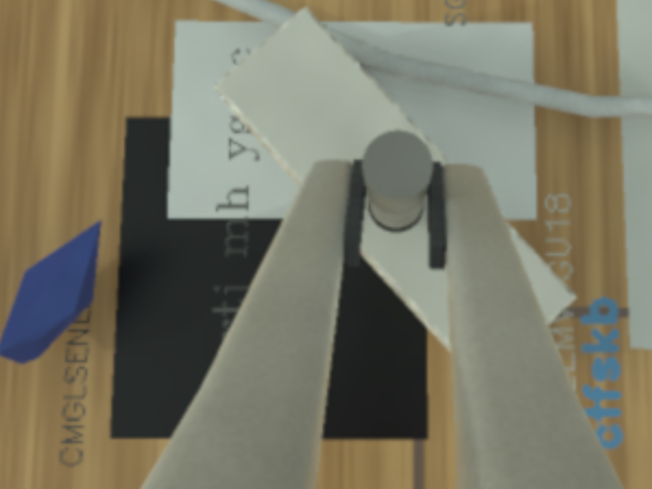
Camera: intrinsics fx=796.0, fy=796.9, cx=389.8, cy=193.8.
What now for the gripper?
It's lined up and straight, so slide it straight in.

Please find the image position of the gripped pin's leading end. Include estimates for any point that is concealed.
(396, 201)

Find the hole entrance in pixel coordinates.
(396, 204)

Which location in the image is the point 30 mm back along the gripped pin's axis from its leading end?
(397, 174)

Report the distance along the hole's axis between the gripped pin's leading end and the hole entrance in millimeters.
Can't tell exactly from nearly end-on: about 0 to 14 mm. A look from the side would help.

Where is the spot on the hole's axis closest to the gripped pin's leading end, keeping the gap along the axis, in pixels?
(396, 203)

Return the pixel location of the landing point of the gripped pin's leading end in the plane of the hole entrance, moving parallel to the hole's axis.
(396, 203)
